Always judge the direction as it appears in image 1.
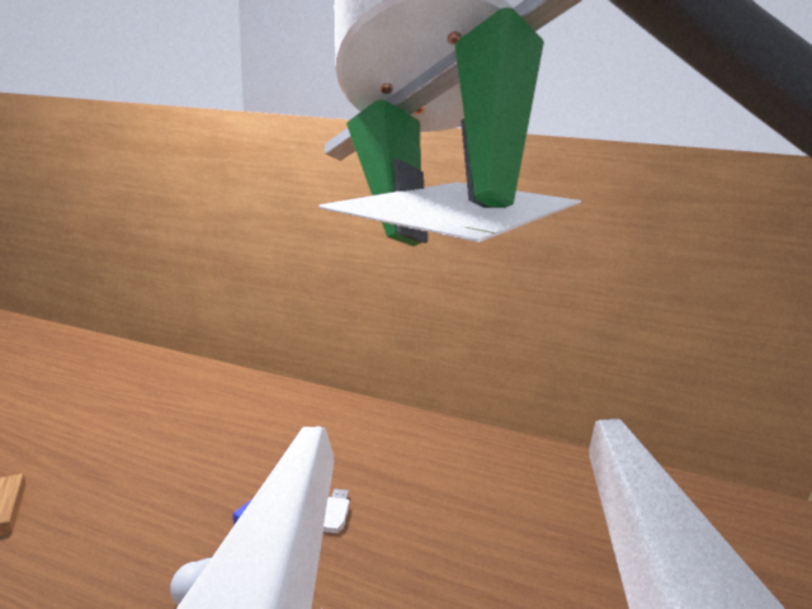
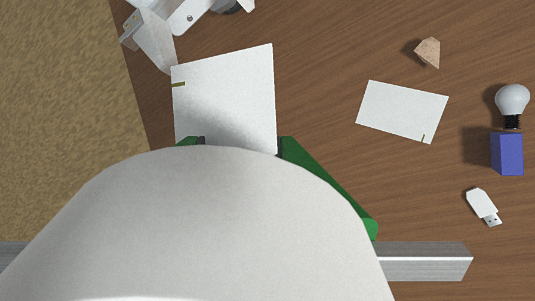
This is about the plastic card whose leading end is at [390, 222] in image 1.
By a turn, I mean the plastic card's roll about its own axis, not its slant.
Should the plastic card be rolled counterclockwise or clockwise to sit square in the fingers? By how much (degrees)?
counterclockwise, 30 deg
